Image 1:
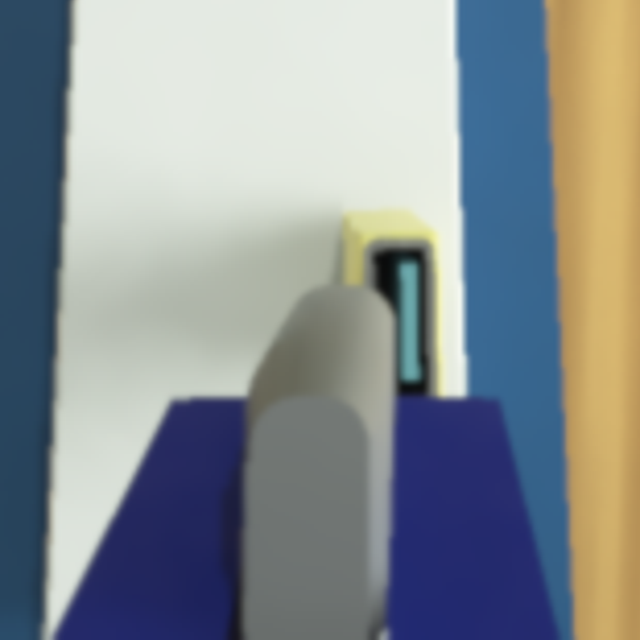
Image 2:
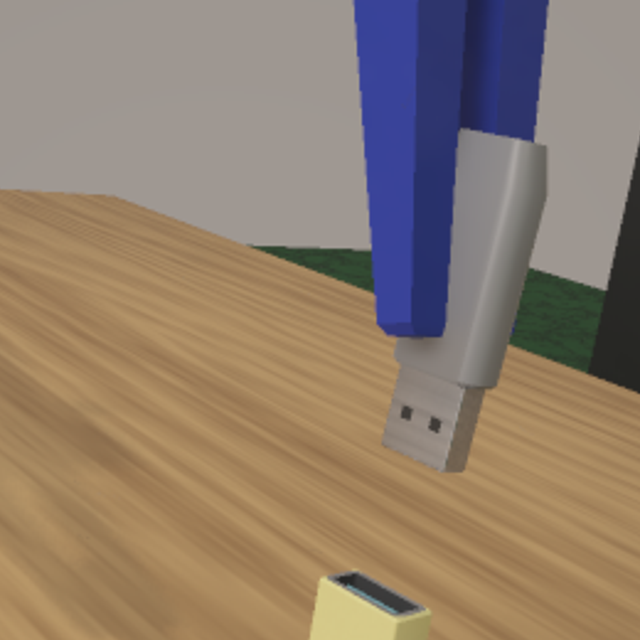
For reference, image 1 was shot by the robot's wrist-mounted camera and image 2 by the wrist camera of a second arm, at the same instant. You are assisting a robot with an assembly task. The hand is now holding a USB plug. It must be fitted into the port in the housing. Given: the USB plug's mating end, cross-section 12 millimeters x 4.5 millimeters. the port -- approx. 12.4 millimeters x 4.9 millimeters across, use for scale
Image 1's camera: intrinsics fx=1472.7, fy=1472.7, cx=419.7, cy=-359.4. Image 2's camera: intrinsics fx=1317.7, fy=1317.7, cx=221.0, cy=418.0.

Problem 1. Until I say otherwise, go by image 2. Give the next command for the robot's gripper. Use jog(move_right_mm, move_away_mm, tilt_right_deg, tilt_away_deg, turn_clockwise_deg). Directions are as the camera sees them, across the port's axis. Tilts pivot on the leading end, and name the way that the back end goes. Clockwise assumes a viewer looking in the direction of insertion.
jog(-2.8, -5.0, -3, -4, -1)
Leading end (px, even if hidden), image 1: (347, 374)
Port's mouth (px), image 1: (400, 322)
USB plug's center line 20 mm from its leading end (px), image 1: (334, 430)
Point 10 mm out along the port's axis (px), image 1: (410, 339)
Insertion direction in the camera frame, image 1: [-0.09, 0.30, 0.95]
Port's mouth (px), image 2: (375, 593)
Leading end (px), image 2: (421, 458)
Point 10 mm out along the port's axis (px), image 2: (388, 525)
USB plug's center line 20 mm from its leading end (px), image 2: (457, 317)
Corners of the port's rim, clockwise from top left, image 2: (331, 578), (356, 573), (420, 608), (396, 614)
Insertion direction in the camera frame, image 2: [-0.14, 0.95, 0.28]
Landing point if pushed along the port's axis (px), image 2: (397, 583)
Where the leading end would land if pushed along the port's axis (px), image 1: (338, 337)
